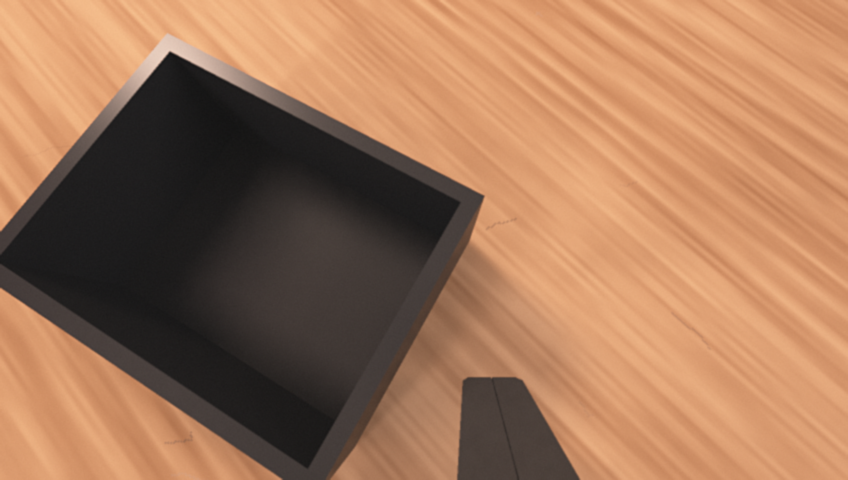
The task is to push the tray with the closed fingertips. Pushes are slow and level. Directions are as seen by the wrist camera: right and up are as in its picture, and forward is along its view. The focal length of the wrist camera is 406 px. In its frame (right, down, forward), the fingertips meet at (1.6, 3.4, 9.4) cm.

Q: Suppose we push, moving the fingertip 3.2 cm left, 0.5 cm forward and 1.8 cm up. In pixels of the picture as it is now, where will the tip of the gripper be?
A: (358, 305)

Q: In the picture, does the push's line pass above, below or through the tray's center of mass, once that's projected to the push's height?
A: Through it

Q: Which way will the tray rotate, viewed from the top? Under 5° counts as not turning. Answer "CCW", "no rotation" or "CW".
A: no rotation

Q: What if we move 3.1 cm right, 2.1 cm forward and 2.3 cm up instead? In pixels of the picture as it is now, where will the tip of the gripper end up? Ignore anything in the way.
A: (588, 275)

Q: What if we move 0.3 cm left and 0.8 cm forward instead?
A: (474, 373)

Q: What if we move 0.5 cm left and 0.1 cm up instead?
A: (468, 379)
